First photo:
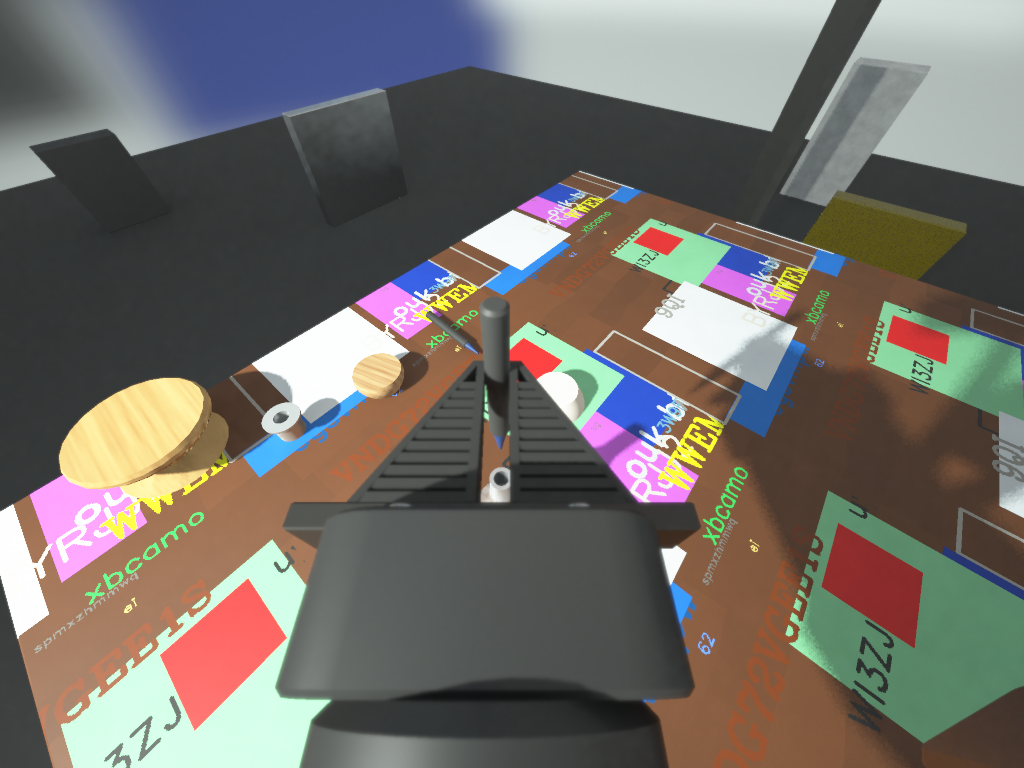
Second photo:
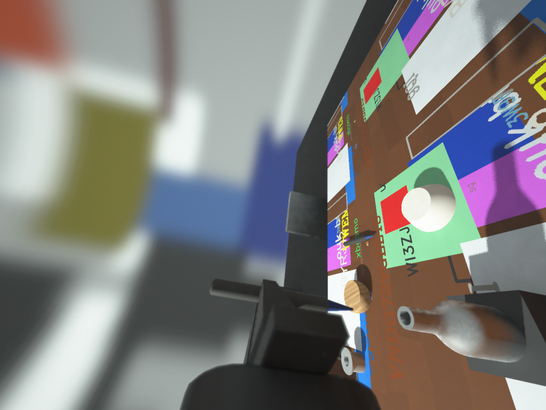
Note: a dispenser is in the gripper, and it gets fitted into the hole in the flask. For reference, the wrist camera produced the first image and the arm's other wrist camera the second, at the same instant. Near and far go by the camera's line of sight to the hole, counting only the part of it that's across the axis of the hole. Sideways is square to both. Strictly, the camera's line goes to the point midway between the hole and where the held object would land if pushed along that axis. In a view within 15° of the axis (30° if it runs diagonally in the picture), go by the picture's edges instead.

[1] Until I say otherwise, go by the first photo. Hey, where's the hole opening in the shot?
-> (501, 478)
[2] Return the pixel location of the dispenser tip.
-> (500, 448)
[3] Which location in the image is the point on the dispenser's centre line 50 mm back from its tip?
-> (497, 372)
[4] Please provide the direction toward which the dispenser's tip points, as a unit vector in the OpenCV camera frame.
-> [0.00, 0.63, 0.78]
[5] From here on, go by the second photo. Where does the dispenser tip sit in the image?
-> (352, 309)
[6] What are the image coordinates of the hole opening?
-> (405, 317)
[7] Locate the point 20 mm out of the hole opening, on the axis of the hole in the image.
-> (373, 312)
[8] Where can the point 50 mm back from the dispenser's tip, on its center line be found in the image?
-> (263, 294)
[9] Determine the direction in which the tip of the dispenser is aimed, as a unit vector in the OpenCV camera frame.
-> [0.97, 0.21, 0.11]
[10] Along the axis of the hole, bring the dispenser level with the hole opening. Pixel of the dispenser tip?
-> (406, 318)
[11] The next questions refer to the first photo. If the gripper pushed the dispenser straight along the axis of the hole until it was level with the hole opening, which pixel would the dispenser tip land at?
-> (501, 479)
